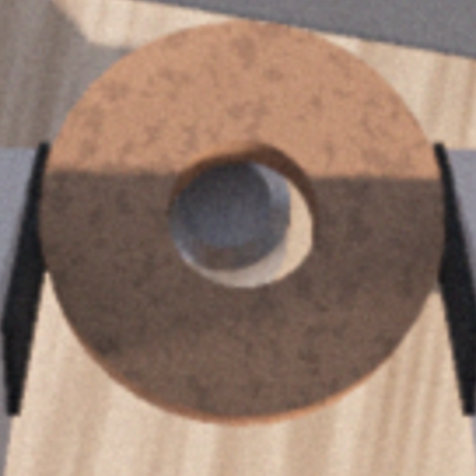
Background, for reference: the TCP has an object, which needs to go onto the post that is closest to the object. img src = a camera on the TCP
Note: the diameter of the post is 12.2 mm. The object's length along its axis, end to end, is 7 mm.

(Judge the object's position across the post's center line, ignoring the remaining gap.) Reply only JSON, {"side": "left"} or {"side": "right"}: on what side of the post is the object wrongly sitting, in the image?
{"side": "right"}
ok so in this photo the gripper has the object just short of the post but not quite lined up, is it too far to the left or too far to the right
too far to the right
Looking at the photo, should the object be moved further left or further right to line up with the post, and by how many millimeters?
Further left, 1.4 mm
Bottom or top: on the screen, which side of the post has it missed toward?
bottom
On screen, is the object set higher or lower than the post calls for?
lower
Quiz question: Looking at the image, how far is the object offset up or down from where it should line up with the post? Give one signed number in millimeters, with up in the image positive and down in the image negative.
-3.7 mm
